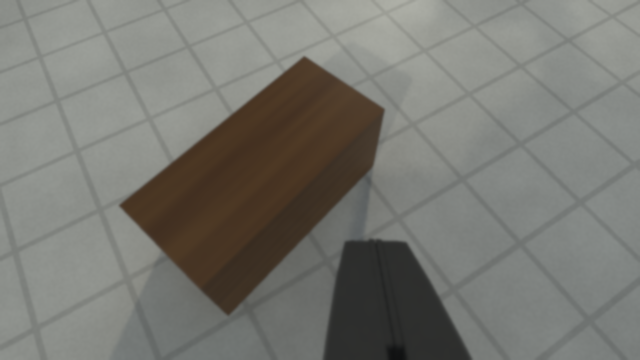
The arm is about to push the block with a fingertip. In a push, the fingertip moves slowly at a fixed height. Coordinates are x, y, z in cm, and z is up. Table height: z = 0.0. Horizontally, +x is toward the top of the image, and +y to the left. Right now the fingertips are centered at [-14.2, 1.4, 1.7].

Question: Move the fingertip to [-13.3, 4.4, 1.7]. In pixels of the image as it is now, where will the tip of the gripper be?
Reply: [256, 215]

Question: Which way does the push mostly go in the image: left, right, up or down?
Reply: left

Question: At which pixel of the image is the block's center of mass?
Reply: [267, 182]

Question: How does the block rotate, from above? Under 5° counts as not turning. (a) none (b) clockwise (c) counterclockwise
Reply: b
